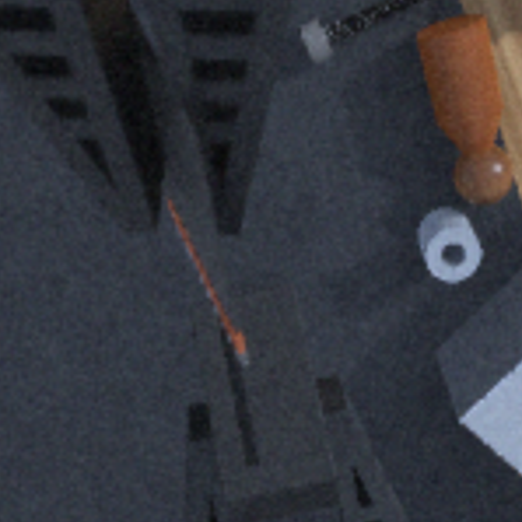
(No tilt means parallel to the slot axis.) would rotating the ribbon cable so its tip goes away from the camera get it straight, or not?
yes
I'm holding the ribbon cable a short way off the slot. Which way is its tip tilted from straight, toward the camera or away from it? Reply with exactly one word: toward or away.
toward
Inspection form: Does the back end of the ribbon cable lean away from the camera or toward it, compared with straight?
The back end leans 3° away from the camera.
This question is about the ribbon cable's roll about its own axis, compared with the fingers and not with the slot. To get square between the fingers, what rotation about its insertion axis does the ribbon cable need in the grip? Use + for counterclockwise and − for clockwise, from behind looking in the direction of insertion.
-27°
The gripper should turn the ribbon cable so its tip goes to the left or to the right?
So the tip goes to the right.
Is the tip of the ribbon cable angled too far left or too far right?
Too far left
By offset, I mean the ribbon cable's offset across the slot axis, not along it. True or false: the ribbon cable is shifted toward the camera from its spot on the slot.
False
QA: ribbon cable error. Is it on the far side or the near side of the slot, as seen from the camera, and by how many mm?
Far side, 7.3 mm
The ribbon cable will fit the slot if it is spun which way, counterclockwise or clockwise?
clockwise
